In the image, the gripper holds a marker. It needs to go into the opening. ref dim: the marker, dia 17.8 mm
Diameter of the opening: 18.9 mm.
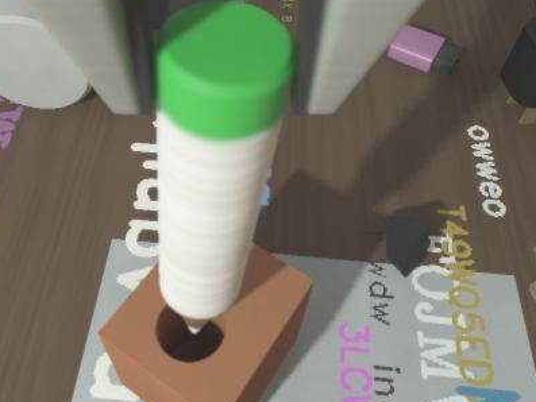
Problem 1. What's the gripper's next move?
Tilt the marker's top 5 deg left, pivoting on its bottom. Move the marker 1.0 mm left and 1.9 mm away from the camera. Then push it straight in.
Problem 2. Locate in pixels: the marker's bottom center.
[194, 329]
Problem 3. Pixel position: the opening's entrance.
[190, 327]
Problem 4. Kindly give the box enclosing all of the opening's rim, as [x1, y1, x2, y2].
[155, 294, 225, 362]
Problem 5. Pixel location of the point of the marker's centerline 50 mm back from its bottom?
[205, 236]
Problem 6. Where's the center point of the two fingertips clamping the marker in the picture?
[224, 99]
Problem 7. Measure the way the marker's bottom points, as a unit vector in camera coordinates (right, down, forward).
[-0.08, 0.60, 0.80]
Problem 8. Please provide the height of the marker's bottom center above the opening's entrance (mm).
2.8 mm
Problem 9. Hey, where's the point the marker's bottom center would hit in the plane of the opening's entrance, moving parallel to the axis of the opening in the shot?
[195, 333]
